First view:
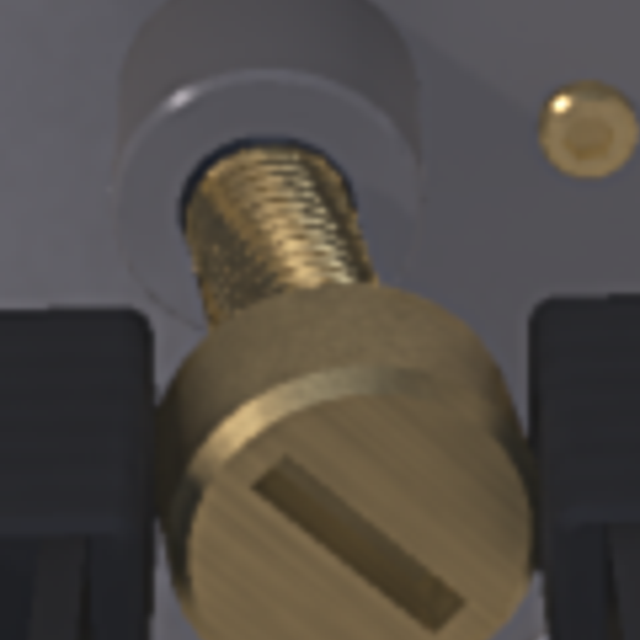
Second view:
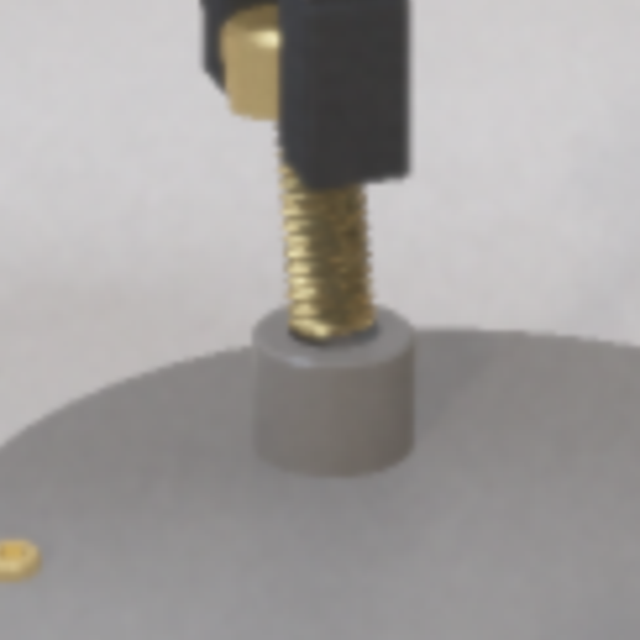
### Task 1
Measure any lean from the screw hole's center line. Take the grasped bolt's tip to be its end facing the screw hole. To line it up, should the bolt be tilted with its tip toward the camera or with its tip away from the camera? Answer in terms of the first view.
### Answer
Tilt it 3° with its tip toward the camera.
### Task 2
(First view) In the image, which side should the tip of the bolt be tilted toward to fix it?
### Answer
Right
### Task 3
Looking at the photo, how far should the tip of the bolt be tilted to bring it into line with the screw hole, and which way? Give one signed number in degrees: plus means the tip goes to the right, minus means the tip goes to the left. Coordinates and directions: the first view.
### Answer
8°
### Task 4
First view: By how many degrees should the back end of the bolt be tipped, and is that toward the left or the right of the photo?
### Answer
8°, toward the left.
